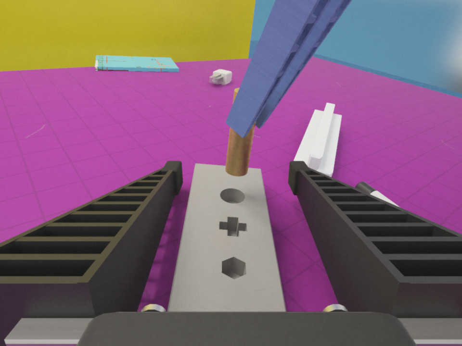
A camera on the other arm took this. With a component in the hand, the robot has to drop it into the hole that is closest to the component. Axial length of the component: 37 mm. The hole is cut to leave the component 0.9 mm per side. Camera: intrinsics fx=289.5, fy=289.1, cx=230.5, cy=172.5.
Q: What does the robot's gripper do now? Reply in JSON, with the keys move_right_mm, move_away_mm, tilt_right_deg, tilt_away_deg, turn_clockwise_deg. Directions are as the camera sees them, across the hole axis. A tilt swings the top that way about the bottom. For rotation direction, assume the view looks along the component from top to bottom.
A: {"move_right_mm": -0.3, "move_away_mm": -0.5, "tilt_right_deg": 0, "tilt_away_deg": -1, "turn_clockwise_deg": 0}
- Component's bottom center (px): [236, 170]
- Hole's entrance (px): [232, 195]
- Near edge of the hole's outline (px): [231, 203]
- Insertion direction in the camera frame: [-0.10, 0.84, 0.53]
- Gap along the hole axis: 14 mm
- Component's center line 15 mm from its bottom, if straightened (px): [240, 141]
